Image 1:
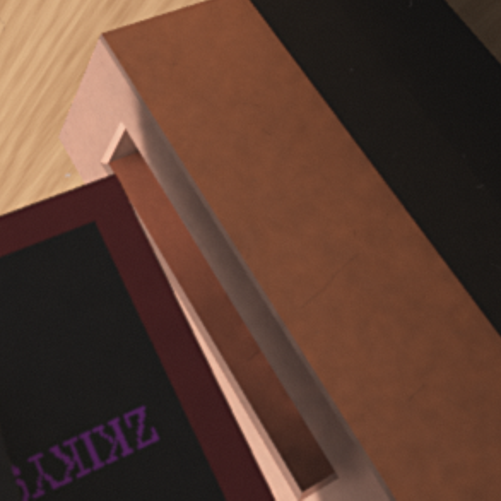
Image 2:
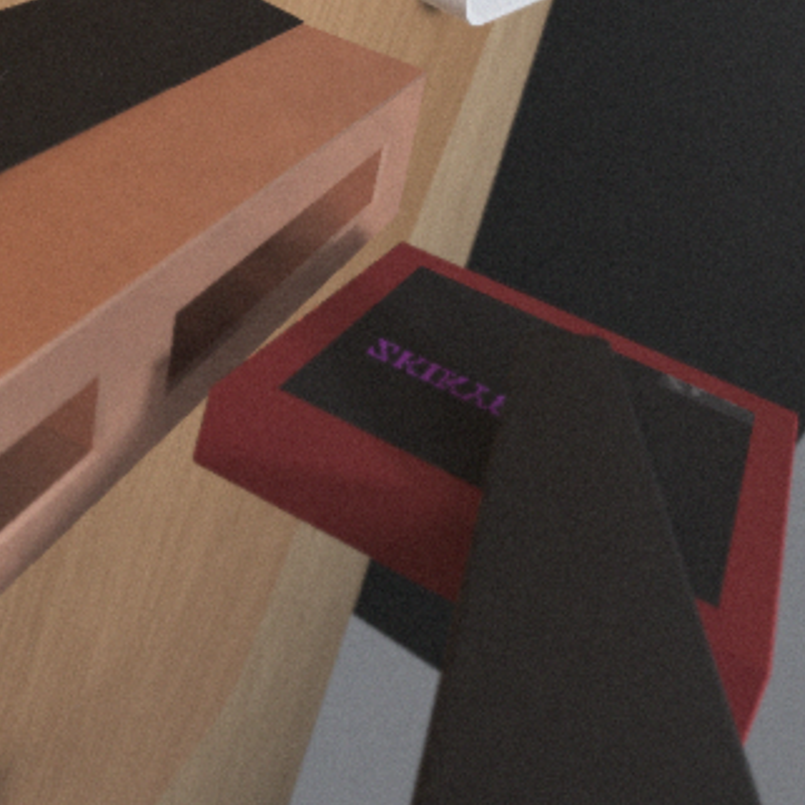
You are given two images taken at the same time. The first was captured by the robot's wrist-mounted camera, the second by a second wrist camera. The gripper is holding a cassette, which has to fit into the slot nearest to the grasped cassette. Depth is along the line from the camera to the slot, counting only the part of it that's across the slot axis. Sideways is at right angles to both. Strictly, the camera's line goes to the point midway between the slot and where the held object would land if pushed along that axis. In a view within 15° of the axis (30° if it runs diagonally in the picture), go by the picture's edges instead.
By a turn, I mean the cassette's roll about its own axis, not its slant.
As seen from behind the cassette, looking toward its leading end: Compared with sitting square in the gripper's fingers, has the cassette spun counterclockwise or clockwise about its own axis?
Clockwise

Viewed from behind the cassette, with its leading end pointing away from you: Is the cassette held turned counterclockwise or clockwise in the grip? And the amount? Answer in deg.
Clockwise, 28°

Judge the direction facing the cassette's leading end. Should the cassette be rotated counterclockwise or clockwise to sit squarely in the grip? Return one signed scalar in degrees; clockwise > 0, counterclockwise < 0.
28
